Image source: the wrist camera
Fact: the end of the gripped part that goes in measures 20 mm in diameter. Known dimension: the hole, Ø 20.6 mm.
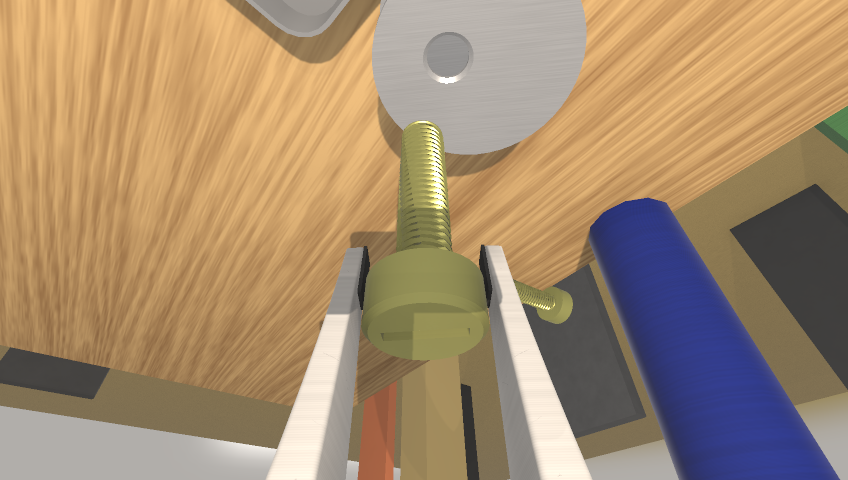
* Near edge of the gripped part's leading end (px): [420, 120]
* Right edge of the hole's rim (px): [469, 56]
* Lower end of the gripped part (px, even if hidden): [422, 138]
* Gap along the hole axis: 34 mm

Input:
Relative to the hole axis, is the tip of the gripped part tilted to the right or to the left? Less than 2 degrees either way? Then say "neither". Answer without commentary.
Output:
neither
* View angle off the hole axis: 23 degrees

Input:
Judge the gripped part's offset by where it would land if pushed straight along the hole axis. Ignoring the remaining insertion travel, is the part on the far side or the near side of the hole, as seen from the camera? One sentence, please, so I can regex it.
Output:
It is on the far side.

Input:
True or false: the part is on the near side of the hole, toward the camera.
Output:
False
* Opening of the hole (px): [448, 58]
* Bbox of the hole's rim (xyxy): [427, 36, 469, 79]
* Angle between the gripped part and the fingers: 5 degrees
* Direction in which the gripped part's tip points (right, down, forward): [-0.01, -0.74, 0.67]
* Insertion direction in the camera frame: [-0.01, -0.74, 0.67]
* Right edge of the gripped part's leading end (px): [441, 136]
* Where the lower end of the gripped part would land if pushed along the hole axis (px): [421, 101]
